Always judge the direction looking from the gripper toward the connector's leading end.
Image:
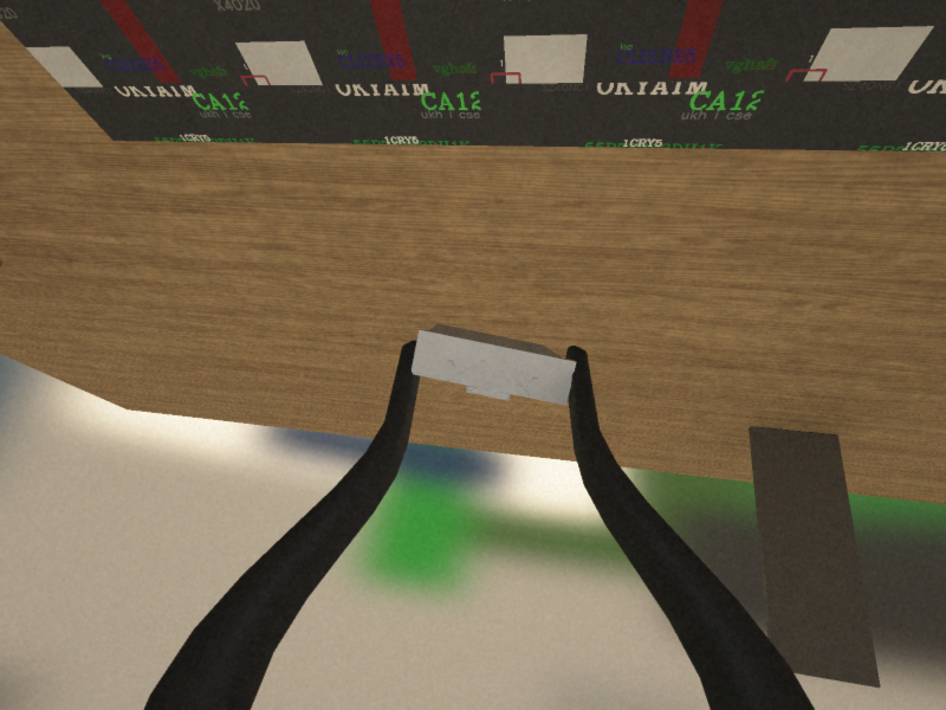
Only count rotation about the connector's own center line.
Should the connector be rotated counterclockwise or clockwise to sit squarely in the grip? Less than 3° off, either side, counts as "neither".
Counterclockwise
